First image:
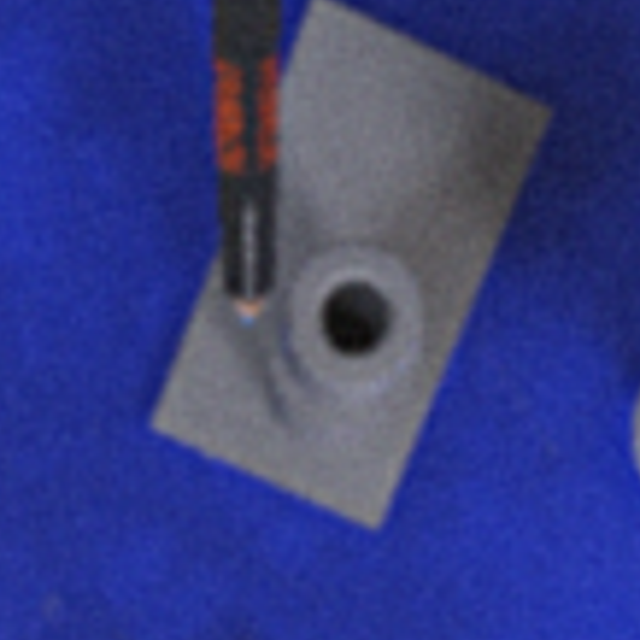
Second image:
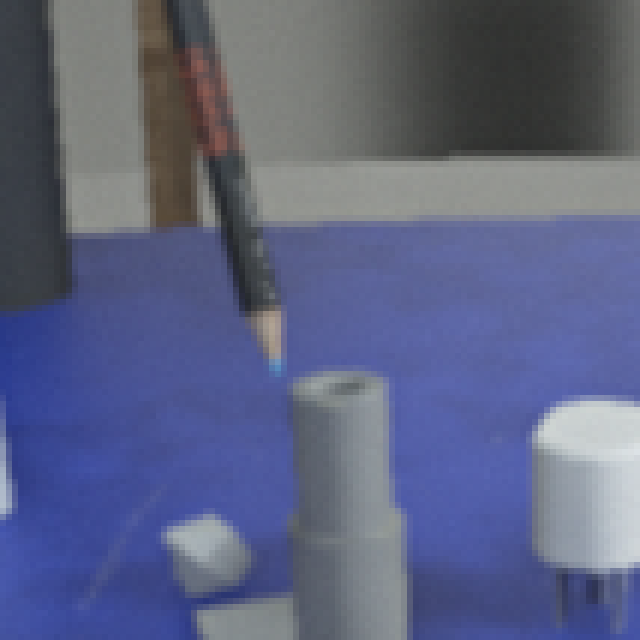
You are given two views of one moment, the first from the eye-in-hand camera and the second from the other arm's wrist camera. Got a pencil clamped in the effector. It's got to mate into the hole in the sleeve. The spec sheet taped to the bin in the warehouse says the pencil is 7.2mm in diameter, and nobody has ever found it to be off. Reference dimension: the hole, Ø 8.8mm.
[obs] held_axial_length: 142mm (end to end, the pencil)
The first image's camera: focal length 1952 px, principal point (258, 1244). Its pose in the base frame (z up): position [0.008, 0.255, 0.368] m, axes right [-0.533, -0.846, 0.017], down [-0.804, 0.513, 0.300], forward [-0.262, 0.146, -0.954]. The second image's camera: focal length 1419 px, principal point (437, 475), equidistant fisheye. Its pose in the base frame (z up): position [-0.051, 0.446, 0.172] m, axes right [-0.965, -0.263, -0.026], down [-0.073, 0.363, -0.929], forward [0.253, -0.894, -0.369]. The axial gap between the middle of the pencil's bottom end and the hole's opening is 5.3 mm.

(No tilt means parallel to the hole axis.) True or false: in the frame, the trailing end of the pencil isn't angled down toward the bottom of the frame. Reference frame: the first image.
True

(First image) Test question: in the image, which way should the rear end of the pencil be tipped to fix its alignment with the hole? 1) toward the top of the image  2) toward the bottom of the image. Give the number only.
2
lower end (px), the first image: (248, 320)
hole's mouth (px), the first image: (355, 315)
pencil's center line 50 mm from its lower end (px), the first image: (246, 81)
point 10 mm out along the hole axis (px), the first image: (360, 302)
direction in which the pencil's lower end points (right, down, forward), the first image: [0.00, 0.00, 1.00]
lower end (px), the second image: (278, 375)
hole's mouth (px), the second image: (337, 384)
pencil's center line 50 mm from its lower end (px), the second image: (206, 91)
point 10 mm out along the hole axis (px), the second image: (334, 330)
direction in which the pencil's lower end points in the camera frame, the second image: [0.24, 0.96, 0.16]
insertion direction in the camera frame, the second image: [0.03, 0.93, 0.37]
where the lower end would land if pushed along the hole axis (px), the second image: (280, 404)
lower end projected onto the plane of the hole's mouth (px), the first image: (248, 326)

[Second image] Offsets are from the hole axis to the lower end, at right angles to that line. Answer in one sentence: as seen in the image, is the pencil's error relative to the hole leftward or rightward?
Its error is leftward.
